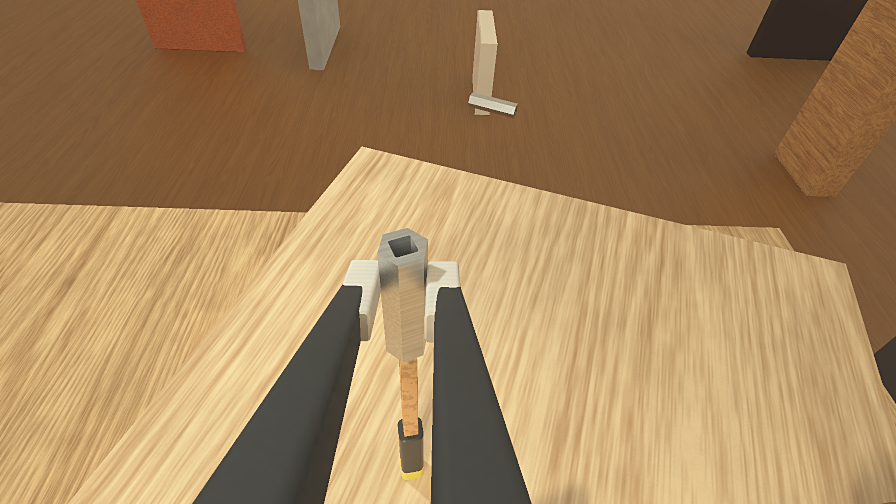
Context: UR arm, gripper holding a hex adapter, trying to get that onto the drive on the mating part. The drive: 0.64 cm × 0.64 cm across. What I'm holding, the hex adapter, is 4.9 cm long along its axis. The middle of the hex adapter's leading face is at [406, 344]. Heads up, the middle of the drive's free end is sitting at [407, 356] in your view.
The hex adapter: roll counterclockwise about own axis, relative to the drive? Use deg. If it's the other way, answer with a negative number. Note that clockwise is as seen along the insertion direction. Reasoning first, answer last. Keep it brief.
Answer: Across its lower end, its midline runs from [387, 350] to [425, 337]
Matched to the drive, that would run from [386, 347] to [426, 341]
So it's rolled about 13° counterclockwise
Answer: 13

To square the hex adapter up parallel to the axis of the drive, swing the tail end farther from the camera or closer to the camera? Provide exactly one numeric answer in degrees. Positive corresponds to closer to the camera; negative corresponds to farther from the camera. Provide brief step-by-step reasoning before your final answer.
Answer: Lower end at [406, 344]
30 mm back along its center line: [404, 289]
If it were straight, that would be at [404, 289]
The difference has a component of 0.0 px farther from the camera
At about 2.58 px/mm, that's 0.0 / 2.58 = 0.0 mm
Its tail end leans asin(0.0 / 30) = 0° that way
Answer: 0

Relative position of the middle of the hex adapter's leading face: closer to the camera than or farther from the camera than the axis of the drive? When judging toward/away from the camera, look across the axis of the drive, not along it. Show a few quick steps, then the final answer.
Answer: Lower end at [406, 344], drive at [407, 356]
Gap along the axis ≈ 10.6 mm
Pushed straight on, it lands at [407, 360]
Its miss has a component of 4.2 px closer to the camera
Scale that way ≈ 2.42 px/mm
Offset = 4.2 / 2.42 = 1.7 mm
Answer: Closer

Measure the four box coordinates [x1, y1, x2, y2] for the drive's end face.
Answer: [398, 347, 417, 365]

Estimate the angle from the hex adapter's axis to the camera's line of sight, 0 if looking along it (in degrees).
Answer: 33°

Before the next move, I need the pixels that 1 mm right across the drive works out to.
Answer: 2.8

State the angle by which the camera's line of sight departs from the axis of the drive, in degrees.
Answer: 32°

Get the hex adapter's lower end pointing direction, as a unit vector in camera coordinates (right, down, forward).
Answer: [-0.05, 0.69, 0.72]

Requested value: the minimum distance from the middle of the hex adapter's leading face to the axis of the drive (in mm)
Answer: 1.8 mm
